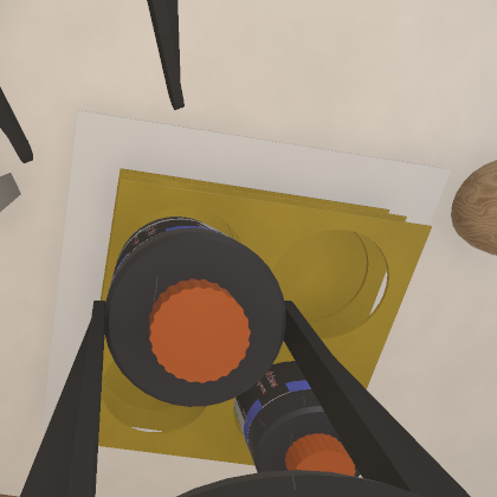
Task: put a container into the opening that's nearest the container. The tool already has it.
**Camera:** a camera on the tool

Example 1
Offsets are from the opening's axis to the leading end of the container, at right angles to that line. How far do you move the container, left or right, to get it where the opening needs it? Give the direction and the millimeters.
5.9 mm right
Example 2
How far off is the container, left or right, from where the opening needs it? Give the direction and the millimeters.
5.9 mm left
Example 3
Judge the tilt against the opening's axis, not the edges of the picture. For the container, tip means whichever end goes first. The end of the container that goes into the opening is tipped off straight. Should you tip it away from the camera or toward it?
toward
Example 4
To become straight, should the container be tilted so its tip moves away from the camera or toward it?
It should be tilted so its tip moves toward the camera.
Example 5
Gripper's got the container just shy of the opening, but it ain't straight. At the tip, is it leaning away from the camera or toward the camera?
Away
